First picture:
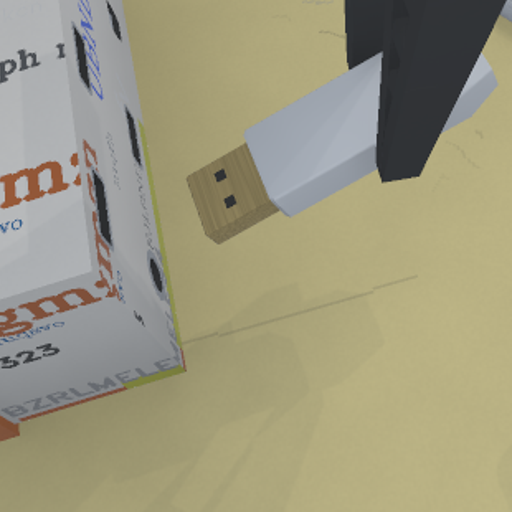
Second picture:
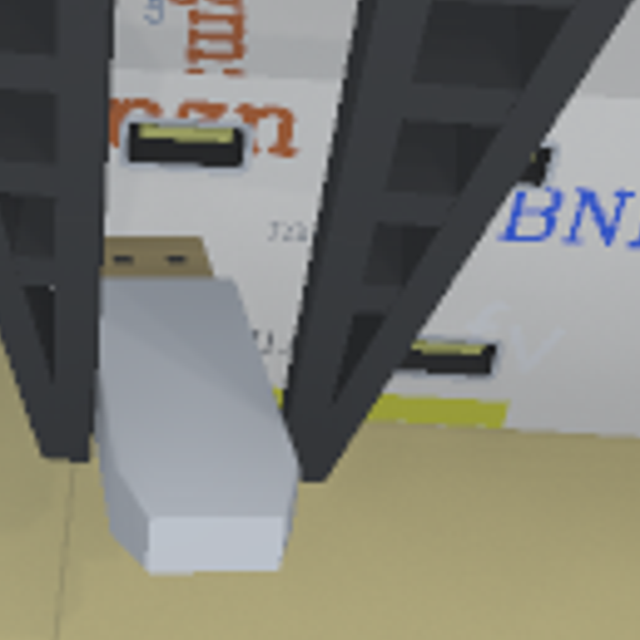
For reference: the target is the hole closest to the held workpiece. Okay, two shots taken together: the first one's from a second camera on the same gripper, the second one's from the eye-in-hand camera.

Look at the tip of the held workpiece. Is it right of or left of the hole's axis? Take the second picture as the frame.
Left
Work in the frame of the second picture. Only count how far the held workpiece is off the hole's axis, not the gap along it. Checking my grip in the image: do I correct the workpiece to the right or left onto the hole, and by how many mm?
Right, 4.3 mm
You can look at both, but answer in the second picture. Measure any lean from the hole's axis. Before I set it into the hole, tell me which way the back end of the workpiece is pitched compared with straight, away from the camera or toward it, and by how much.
Toward the camera by 11°
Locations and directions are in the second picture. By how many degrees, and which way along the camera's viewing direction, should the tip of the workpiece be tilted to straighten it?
11° toward the camera
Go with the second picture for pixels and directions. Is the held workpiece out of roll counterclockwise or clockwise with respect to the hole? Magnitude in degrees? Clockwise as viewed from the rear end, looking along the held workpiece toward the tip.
0 degrees
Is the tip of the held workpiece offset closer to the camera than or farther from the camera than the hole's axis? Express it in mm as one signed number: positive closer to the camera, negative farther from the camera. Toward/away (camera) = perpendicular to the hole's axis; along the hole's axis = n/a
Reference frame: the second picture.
-3.1
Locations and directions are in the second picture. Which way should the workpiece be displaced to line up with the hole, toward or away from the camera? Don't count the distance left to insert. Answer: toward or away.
toward
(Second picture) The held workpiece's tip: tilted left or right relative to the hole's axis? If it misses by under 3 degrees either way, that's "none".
Left
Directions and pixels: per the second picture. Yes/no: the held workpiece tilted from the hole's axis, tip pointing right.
No
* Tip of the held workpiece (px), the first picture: (201, 211)
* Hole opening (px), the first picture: (102, 207)
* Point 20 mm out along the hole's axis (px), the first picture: (219, 171)
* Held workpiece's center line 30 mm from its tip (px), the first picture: (362, 119)
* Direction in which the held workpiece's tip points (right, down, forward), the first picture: [-0.86, 0.49, 0.12]
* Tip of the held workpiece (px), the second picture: (141, 254)
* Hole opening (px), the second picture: (185, 145)
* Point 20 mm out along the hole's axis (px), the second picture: (184, 260)
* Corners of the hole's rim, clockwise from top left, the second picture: (128, 122), (247, 129), (241, 168), (125, 161)
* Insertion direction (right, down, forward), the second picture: [0.06, -0.71, 0.70]
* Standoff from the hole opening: 15.2 mm
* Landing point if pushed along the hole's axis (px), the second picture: (145, 169)
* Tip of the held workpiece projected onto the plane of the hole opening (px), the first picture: (112, 238)
